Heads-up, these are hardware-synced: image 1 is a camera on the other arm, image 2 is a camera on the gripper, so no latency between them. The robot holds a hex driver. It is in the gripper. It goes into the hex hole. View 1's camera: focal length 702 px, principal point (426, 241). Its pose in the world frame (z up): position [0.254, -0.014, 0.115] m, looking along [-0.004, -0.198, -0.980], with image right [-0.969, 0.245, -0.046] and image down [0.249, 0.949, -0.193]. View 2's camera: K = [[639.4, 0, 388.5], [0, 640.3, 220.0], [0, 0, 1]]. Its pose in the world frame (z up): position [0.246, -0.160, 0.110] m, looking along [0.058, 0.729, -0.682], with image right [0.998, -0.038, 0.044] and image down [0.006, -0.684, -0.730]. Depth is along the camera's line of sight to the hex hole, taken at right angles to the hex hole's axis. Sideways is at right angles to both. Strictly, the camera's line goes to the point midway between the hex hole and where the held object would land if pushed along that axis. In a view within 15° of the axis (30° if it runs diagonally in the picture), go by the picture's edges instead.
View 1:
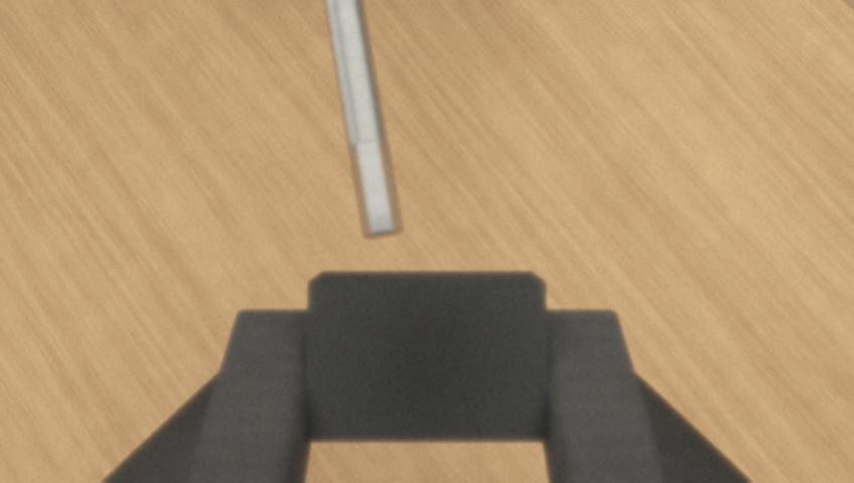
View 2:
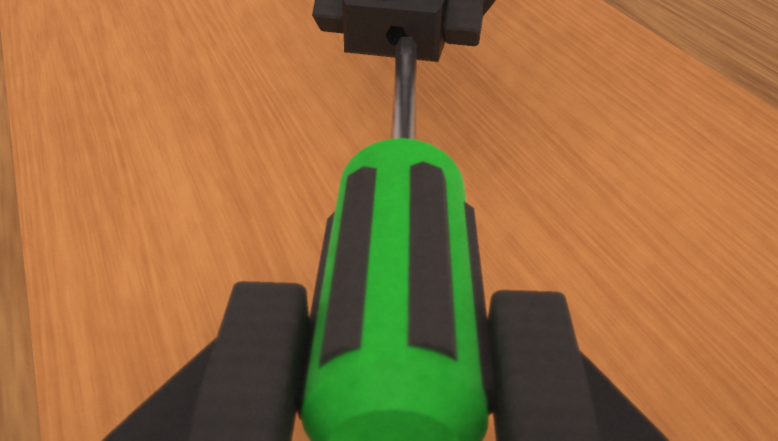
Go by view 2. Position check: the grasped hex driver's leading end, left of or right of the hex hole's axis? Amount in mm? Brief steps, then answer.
Tip at (406, 44), hex hole at (396, 36)
Gap along the axis ≈ 4.4 mm
Pushed straight in, it lands at (409, 36)
Its miss has a component of 12.3 px right
Scale that way ≈ 4.42 px/mm
Offset = 12.3 / 4.42 = 2.8 mm
=> right, 2.8 mm
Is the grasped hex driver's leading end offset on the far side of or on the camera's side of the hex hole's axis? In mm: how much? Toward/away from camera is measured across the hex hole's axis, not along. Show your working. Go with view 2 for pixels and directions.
View 2: tip at (406, 44), hex hole at (396, 36)
View 1: tip at (383, 235), hex hole at (412, 277)
Let g be the gap along the axis, d the offset away from view 2's camera, and s the offset to the right in view 2
s ≈ 2.8 mm
In view 2 it looks 0.7 mm out along the axis: 0.44 g + 0.9 d - 0.02 s = 0.7
In view 1 it looks 4.4 mm out along the axis: 1.0 g - 0.09 d - 0.04 s = 4.4
Solving: g = 4.4 mm, d = -1.3 mm
=> camera's side, 1.3 mm
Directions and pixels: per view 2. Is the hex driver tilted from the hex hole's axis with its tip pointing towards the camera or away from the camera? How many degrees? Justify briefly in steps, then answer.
Tip at (406, 44)
50 mm back along its center line: (402, 168)
If it were straight, that would be at (348, 173)
The difference has a component of 24.5 px towards the camera
At about 4.93 px/mm, that's 24.5 / 4.93 = 5.0 mm
Its back end leans asin(5.0 / 50) = 6° that way, so its tip points away from the camera
=> away, 6°
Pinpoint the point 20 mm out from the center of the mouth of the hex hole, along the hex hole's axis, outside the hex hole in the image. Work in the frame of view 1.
(413, 96)
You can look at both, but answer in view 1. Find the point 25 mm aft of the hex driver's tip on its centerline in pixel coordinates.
(345, 15)
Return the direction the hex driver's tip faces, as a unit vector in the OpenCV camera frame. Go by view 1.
[0.17, 0.98, -0.11]
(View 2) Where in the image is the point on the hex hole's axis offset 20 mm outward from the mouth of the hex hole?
(377, 76)
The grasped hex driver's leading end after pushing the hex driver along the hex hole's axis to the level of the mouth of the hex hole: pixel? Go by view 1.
(383, 277)
